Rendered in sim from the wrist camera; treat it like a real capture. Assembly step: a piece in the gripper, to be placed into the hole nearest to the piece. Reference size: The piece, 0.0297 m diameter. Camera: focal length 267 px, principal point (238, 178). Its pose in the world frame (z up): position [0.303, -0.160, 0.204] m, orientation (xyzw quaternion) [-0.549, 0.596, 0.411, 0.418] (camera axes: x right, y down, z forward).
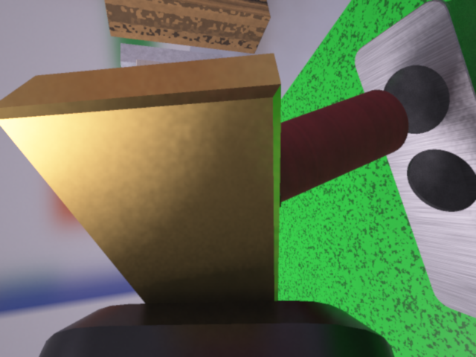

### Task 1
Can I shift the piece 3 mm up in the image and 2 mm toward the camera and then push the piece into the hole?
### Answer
No. Swing the piece's tail end 3° toward the camera, pivoting on its tip. Then make that move, and push it straight in.
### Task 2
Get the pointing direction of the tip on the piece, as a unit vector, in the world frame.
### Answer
[0.33, -0.06, -0.94]
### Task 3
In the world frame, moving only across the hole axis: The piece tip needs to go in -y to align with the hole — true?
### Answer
yes
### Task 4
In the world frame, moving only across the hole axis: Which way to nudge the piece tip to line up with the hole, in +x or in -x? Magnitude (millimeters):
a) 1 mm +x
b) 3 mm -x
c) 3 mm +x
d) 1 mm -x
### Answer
c
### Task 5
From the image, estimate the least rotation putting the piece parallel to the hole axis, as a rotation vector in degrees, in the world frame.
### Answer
[3, 0, 1]
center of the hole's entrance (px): (412, 101)
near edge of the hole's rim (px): (447, 86)
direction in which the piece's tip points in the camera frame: [0.90, -0.36, 0.26]
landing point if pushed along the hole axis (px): (411, 109)
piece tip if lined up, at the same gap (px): (378, 114)
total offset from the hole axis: 4 mm
